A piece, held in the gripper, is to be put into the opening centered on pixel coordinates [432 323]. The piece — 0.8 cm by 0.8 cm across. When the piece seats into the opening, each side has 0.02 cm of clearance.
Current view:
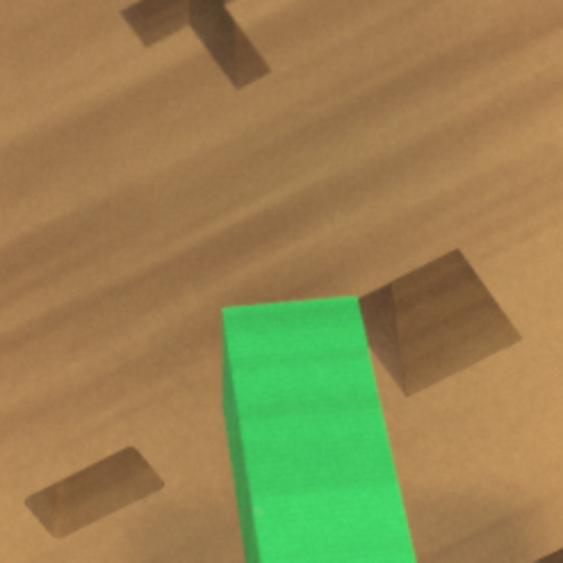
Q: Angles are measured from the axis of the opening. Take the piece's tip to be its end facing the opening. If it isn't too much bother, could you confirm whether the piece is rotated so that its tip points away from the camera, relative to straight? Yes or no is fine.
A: No
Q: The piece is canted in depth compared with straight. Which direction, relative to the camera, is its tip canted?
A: Toward the camera
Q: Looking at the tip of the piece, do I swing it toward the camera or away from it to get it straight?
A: Away
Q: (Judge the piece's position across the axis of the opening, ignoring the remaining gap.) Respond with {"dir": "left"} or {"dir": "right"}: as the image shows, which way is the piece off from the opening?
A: {"dir": "left"}
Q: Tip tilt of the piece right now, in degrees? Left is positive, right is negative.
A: +5°
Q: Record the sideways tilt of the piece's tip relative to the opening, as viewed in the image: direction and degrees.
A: Left, 5°
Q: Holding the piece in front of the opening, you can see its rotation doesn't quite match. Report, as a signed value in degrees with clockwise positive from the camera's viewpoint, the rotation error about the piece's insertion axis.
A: +31 degrees
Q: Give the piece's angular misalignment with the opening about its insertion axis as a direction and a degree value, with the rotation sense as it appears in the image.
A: clockwise 31 deg
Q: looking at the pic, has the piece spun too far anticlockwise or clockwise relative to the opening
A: clockwise
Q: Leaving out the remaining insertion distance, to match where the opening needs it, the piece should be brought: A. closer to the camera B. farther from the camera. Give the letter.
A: B
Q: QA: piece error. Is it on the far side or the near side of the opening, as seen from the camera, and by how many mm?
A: Near side, 2.7 mm
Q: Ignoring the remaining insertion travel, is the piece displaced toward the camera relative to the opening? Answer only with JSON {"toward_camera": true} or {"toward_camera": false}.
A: {"toward_camera": true}
